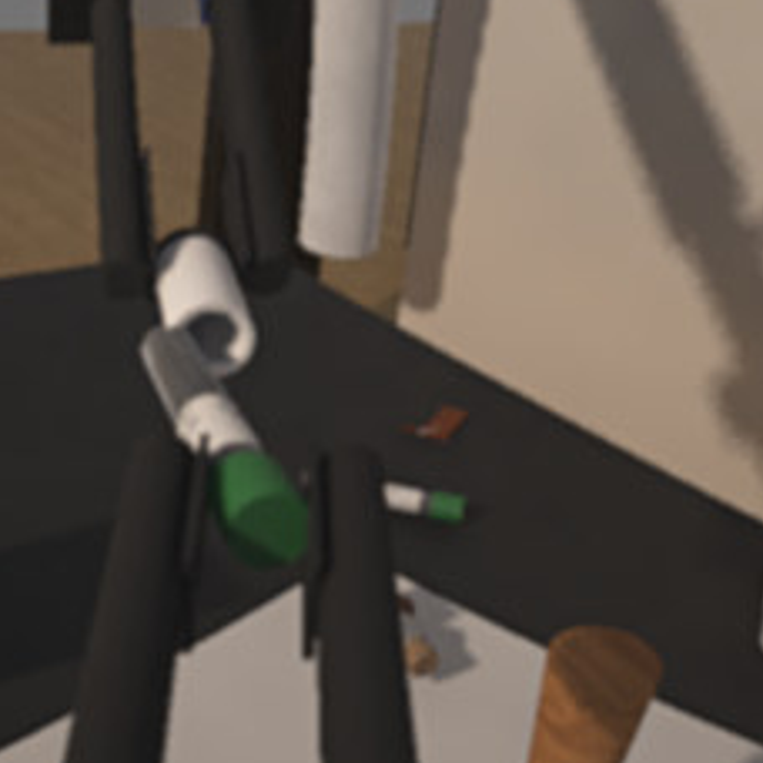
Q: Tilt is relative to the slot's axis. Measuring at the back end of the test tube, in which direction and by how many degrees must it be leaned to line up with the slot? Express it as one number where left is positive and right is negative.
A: +7°

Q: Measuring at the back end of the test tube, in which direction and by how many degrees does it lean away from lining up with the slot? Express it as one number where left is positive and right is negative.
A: -7°

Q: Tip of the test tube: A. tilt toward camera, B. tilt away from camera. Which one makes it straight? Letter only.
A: A

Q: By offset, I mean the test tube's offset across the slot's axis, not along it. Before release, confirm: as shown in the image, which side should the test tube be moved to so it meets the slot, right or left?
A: Right
